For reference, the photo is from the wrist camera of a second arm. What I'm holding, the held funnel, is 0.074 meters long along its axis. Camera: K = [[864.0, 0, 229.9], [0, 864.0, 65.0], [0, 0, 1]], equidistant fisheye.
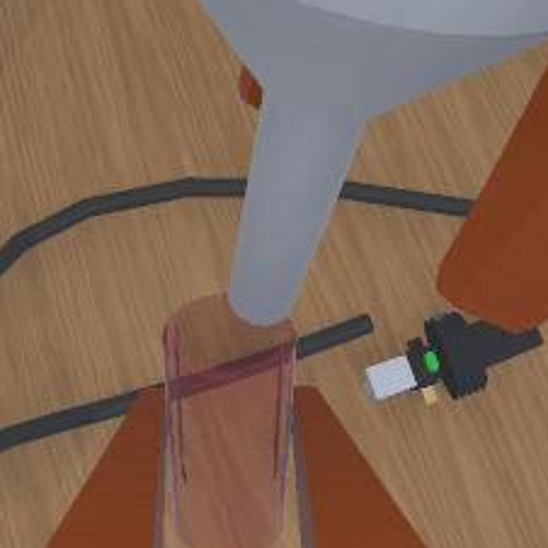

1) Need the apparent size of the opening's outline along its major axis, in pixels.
110

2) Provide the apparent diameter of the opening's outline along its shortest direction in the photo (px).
69

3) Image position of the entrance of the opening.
(229, 332)

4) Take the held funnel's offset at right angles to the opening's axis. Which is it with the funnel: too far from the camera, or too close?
Too far from the camera, 2 mm.

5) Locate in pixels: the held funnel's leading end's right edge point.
(293, 299)

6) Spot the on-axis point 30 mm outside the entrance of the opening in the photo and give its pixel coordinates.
(229, 122)

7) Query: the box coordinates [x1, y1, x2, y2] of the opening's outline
[174, 299, 284, 368]

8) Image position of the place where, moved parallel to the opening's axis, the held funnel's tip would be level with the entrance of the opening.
(260, 323)

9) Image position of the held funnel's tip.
(260, 297)

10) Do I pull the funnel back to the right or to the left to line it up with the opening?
left

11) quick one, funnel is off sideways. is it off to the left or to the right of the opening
to the right

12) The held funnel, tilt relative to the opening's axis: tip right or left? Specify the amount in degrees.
7° left

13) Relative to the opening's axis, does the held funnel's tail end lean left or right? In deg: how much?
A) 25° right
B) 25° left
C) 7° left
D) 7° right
D

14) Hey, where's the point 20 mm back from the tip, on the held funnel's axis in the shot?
(288, 202)

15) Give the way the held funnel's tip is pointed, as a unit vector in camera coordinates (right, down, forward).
[-0.12, 0.72, 0.68]

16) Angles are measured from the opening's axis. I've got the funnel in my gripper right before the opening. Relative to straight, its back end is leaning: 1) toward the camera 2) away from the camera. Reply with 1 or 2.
1

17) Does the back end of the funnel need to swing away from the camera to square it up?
Yes

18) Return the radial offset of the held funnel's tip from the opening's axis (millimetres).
4
